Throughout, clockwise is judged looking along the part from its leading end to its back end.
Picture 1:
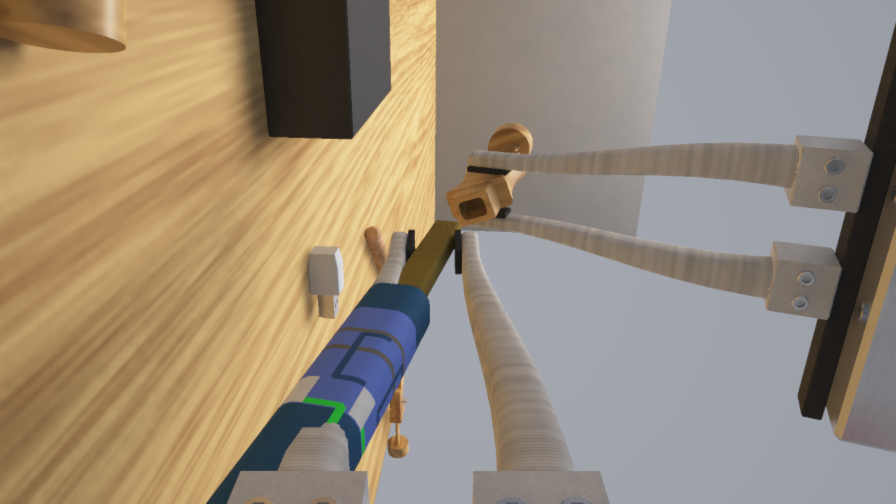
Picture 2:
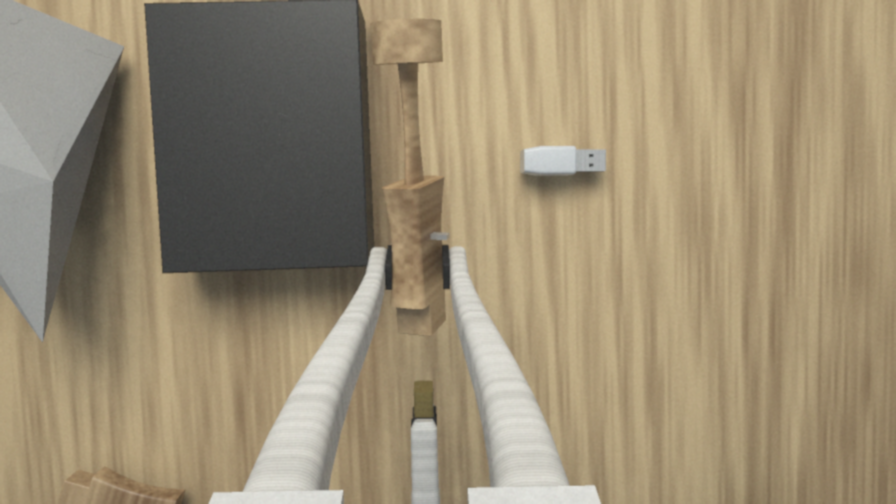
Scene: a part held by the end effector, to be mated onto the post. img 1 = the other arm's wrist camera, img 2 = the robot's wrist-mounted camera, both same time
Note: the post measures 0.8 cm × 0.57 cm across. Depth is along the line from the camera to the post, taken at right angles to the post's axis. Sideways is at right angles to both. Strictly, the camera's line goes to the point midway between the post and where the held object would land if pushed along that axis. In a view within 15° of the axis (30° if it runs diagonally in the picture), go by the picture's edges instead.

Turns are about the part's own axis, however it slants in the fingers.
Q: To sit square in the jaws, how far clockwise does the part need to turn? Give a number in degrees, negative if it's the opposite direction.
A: +21

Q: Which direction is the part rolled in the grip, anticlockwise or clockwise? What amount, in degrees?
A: 21° anticlockwise
